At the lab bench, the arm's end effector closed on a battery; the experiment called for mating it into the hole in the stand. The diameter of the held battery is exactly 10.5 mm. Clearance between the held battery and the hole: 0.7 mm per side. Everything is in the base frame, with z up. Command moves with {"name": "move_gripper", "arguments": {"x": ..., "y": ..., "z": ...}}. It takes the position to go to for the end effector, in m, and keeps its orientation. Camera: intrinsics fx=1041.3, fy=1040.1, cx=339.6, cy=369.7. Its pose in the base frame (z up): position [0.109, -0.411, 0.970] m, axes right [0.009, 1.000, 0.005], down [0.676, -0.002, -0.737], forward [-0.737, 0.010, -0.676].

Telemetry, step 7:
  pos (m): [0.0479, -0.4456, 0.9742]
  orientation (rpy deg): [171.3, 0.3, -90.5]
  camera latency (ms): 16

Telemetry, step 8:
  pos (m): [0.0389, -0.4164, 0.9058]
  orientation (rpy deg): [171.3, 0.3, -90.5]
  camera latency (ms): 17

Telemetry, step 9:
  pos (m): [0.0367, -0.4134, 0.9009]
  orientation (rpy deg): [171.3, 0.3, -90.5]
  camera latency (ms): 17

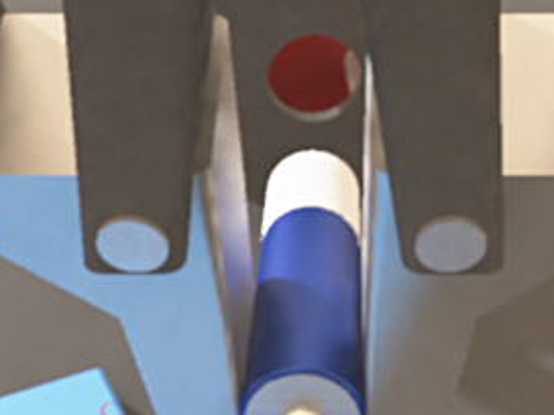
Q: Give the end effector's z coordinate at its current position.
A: 0.9009
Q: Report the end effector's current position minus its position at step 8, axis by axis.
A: [-0.0022, 0.0030, -0.0049]
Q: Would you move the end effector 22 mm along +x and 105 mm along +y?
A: {"name": "move_gripper", "arguments": {"x": 0.0587, "y": -0.3084, "z": 0.9009}}
